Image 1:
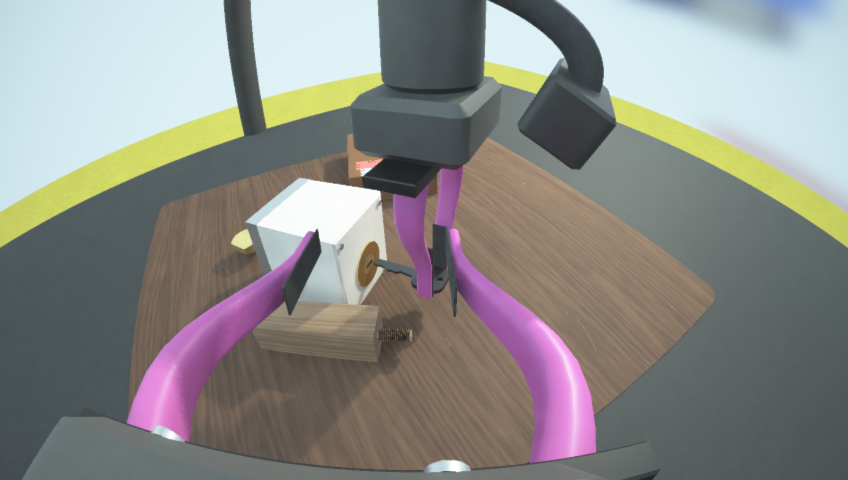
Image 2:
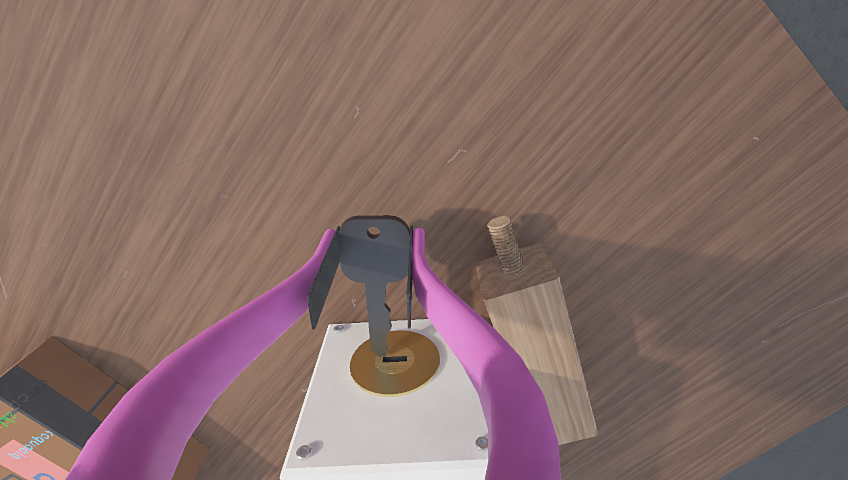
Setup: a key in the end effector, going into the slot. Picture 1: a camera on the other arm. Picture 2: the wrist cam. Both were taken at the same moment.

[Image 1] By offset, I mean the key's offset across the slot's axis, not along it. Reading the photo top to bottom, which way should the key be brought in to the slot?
Toward the bottom

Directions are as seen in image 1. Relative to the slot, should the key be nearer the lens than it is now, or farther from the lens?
Nearer

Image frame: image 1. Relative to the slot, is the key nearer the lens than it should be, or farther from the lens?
Farther

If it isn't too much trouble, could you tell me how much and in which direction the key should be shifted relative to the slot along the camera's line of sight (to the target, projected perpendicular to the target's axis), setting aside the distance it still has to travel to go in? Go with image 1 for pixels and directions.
4.1 mm toward the camera

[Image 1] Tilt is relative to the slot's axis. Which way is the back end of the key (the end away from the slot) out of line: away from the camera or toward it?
Toward it

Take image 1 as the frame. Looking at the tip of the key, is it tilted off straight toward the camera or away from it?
Away

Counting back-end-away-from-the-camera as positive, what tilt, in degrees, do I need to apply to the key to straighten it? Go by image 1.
2 degrees

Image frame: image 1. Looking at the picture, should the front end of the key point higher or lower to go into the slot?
lower

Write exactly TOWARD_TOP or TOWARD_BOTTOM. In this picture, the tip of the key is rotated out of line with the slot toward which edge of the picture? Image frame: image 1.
TOWARD_TOP

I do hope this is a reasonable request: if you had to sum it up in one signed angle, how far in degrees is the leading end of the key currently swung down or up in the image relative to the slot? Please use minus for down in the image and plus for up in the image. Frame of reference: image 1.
+2°
